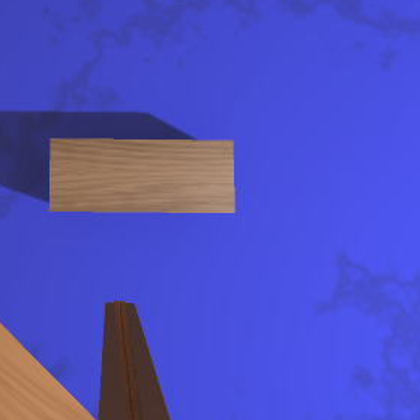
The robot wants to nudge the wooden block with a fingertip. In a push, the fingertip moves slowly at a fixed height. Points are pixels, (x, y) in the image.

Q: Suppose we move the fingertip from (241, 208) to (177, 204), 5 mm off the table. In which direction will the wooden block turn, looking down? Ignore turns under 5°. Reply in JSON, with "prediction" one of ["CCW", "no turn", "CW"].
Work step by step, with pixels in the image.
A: In the image, it goes mostly left.
The center of mass is at (136, 175). Projected to the push's height, it's at (132, 174).
The push's line passes below the center of mass.
Pushing left, below the center of mass, turns it clockwise.
Answer: {"prediction": "CW"}
